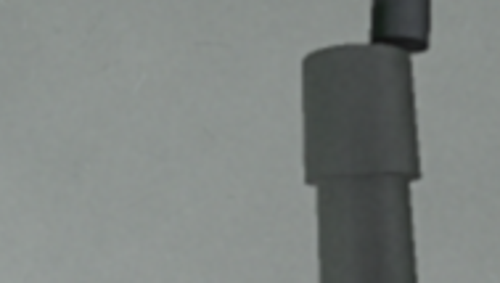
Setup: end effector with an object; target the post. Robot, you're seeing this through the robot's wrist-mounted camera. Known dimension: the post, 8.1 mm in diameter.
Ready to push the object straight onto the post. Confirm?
No. Tilt the object's rear end 6.6° left, pivoting on its leading end. Shift the object 0.56 cm right and 0.14 cm to the near side. Then push it straight on.
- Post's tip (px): [399, 45]
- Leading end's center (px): [356, 58]
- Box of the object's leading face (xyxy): [301, 42, 411, 72]
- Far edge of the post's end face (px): [398, 54]
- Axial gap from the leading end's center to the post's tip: 0.17 cm
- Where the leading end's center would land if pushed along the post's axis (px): [357, 46]
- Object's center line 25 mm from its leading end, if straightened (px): [343, 258]
